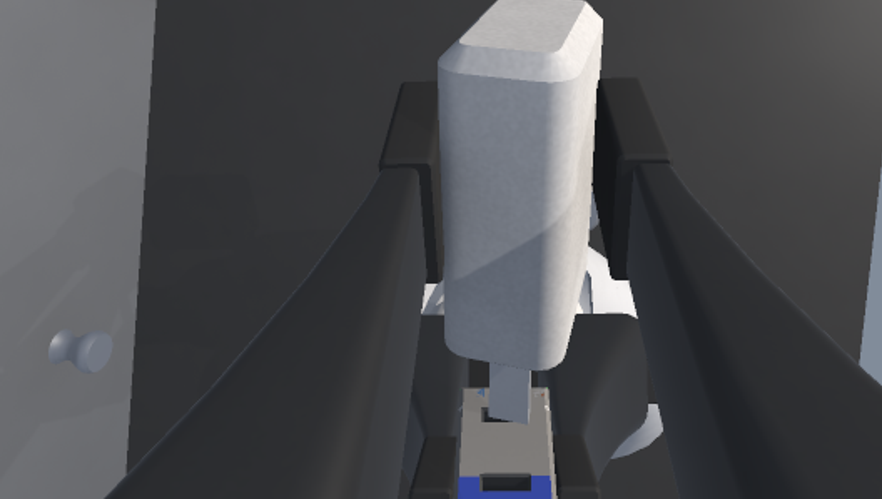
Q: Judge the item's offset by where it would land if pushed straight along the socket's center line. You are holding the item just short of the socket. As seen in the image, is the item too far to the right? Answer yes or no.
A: Yes
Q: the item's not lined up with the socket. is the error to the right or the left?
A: to the right
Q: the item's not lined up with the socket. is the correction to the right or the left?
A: to the left
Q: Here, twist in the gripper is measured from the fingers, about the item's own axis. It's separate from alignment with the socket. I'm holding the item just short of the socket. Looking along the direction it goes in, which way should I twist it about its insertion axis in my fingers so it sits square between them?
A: Counterclockwise
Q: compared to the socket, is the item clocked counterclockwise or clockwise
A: clockwise
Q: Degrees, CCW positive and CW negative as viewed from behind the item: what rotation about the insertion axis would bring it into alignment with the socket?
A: 15°
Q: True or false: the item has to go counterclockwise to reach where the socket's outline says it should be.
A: True.
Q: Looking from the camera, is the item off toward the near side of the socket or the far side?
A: Far side
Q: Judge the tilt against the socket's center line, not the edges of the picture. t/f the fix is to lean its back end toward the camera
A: true
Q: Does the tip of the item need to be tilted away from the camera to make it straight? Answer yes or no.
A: yes
